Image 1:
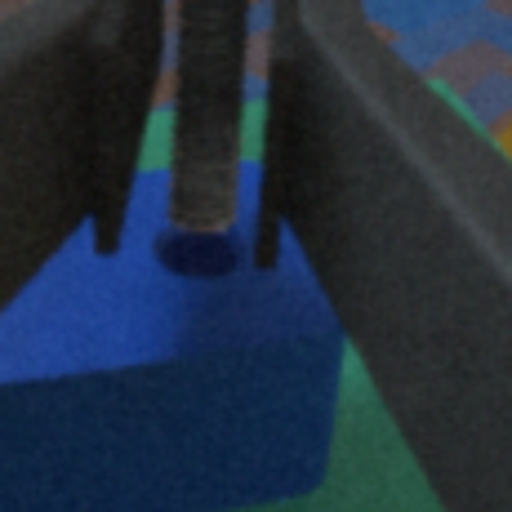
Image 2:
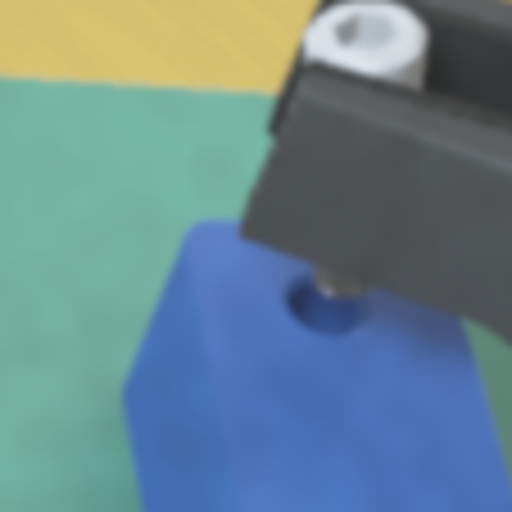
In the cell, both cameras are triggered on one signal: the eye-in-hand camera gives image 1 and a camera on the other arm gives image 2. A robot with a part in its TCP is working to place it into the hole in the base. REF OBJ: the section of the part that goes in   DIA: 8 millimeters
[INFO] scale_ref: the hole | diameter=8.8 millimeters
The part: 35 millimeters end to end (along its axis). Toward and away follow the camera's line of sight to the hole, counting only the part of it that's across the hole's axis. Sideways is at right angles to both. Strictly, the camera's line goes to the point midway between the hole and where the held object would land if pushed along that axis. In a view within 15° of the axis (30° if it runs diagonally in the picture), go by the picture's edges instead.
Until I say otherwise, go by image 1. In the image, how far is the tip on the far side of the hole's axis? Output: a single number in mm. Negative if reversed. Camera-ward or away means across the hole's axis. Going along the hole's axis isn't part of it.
-1
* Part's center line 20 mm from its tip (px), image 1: [212, 41]
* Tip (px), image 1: [201, 219]
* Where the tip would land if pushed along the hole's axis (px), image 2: [333, 305]
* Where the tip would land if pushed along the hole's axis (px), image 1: [200, 252]
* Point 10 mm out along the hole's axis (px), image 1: [202, 176]
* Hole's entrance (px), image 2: [327, 304]

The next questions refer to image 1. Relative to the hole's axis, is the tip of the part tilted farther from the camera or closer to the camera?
Closer

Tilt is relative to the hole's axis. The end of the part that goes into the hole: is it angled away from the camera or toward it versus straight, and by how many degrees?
Toward the camera, 16.5°
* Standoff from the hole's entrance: 5 mm
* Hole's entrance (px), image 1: [199, 248]
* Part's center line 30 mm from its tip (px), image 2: [362, 66]
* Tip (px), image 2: [347, 277]
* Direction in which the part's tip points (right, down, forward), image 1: [-0.07, 0.99, 0.14]

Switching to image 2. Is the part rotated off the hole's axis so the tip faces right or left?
Right

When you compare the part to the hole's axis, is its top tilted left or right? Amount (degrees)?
Left, 16.3°
